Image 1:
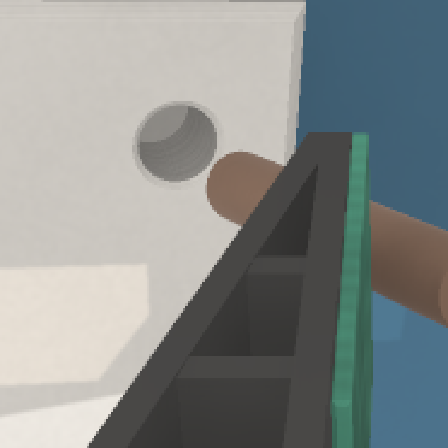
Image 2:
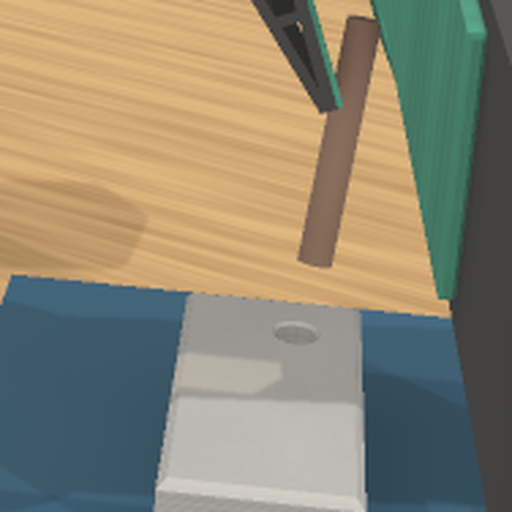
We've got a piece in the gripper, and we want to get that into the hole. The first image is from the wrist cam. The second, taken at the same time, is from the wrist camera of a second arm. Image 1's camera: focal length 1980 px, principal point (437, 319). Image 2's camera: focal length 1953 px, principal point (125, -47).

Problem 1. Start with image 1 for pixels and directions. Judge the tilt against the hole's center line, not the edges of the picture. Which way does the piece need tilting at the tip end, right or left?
Right
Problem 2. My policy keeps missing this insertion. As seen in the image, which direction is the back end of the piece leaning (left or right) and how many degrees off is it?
Right, 7 degrees
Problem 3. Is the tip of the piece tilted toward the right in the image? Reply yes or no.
no
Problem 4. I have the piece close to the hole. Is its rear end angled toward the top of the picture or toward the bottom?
Top
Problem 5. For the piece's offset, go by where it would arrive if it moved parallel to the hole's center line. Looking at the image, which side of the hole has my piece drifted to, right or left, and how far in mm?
Right, 1.8 mm
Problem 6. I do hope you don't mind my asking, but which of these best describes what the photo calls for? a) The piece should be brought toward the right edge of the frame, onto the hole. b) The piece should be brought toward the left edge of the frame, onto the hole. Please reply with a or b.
b
